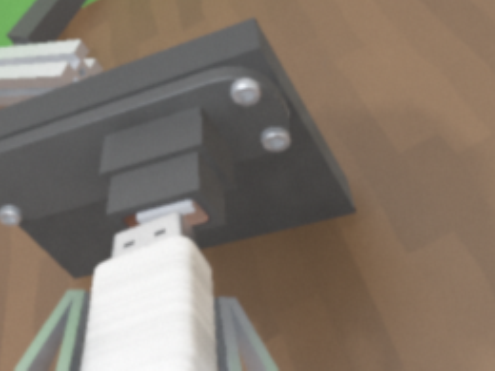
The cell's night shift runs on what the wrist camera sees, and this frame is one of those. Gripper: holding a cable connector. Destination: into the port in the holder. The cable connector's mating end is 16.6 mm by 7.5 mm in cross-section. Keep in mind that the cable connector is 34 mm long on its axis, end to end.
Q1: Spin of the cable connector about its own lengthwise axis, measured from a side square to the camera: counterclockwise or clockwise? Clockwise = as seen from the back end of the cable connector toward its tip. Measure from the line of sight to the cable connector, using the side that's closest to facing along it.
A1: Counterclockwise
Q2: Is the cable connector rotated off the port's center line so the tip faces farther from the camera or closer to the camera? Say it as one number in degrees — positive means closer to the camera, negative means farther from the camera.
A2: -11
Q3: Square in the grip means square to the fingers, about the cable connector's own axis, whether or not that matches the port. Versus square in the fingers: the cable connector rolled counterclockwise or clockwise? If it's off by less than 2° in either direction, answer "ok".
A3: Counterclockwise
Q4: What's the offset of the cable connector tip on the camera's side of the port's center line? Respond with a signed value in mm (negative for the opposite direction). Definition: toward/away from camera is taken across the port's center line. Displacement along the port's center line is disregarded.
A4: -1
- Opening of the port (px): (165, 219)
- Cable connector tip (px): (154, 235)
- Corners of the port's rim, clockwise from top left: (121, 217), (193, 198), (210, 220), (140, 238)
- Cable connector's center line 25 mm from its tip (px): (148, 363)
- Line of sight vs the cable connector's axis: 49°
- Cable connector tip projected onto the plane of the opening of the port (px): (154, 219)
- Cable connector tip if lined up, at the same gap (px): (165, 234)
